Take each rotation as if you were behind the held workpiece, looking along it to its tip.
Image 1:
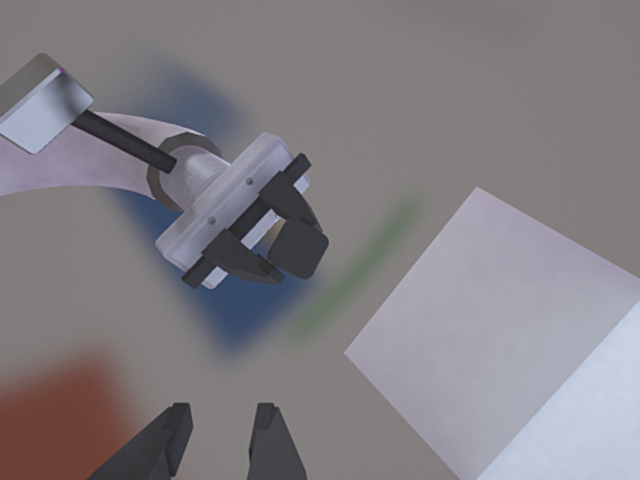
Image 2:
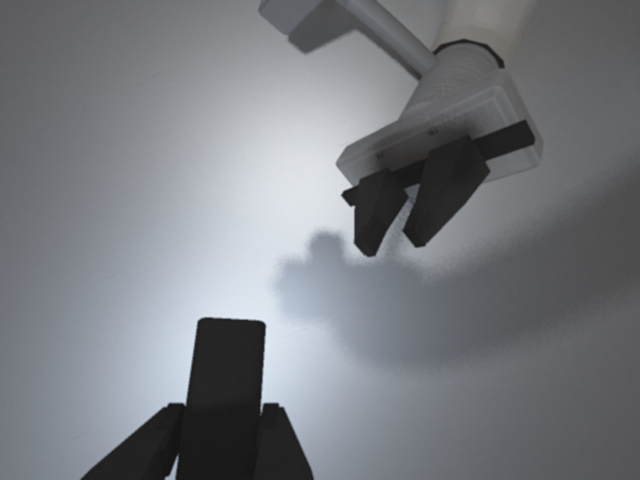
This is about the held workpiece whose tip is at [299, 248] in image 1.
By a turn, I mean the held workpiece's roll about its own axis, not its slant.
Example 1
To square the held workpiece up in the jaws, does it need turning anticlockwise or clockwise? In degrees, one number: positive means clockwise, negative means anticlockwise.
-13

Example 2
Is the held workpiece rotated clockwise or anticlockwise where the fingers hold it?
clockwise
